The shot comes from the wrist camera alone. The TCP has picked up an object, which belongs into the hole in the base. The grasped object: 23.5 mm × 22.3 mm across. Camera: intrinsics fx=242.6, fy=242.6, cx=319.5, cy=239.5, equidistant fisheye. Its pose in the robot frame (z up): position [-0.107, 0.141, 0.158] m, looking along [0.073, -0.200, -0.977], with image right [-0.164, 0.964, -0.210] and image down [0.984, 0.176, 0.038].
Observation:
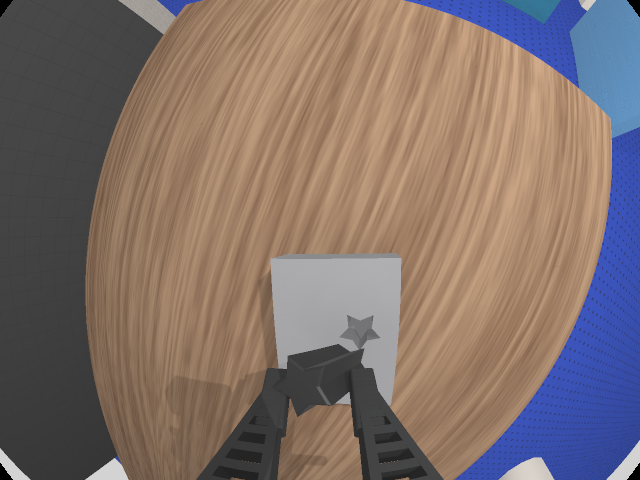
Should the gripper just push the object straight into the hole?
Not yet. Swing the object's tail end 15.4 deg right and 18.3 deg away from the camera, pivoting on its leading end. Turn it 3.4 deg counterclockwise, as seen from its tail end. Shift the object 2.8 mm right and 13.1 mm towards the camera. Then slide it straight in.

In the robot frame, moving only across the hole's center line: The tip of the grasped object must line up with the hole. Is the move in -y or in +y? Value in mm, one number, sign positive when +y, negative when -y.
2.0

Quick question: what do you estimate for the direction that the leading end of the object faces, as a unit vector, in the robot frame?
[0.29, 0.28, -0.92]

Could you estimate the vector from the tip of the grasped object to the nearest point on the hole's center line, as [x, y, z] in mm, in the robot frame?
[-13.2, 2.0, 0.0]

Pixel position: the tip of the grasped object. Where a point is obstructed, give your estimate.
(349, 363)

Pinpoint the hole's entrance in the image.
(359, 331)

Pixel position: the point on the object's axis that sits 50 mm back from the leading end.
(303, 386)

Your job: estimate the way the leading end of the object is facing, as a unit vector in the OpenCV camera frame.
[0.42, 0.30, 0.86]

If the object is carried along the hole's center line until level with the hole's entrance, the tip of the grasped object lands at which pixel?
(351, 350)

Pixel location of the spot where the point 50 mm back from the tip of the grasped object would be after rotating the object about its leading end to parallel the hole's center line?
(333, 430)
